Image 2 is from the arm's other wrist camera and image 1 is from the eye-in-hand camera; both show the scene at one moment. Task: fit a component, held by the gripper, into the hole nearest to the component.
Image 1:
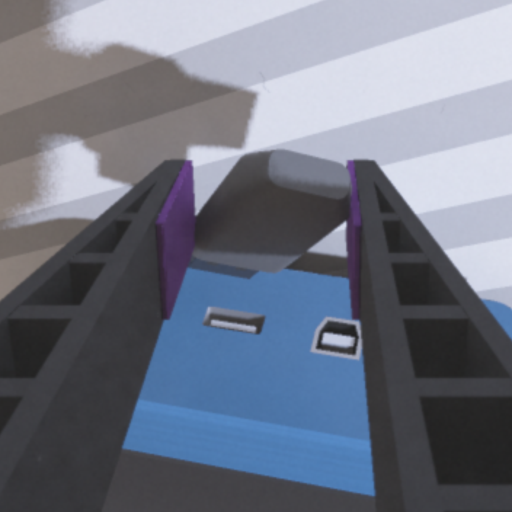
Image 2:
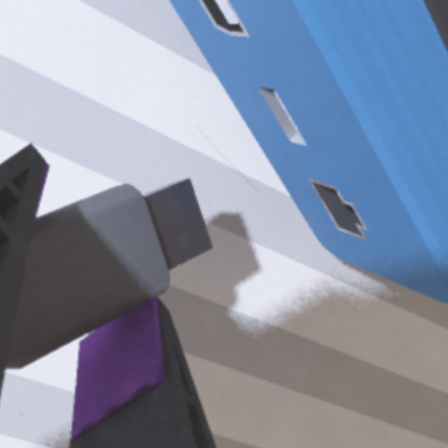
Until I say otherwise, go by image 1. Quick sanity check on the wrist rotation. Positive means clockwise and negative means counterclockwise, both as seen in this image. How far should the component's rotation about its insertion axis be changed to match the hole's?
11°
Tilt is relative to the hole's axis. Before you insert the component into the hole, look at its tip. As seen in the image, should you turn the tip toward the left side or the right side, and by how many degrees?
The right side, 17 degrees
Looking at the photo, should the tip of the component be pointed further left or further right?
It should be pointed further right.
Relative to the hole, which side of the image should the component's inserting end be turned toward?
Right
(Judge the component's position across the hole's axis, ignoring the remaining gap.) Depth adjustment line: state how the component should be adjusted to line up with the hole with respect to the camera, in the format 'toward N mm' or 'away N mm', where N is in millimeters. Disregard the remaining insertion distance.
away 5.4 mm
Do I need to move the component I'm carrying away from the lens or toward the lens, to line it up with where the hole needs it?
I need to move it away from the lens.
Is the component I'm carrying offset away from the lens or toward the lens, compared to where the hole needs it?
It's offset toward the lens.
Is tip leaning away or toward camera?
away
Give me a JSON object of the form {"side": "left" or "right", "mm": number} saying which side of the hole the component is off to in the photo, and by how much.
{"side": "left", "mm": 1.4}
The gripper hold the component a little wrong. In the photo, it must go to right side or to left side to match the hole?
Right side
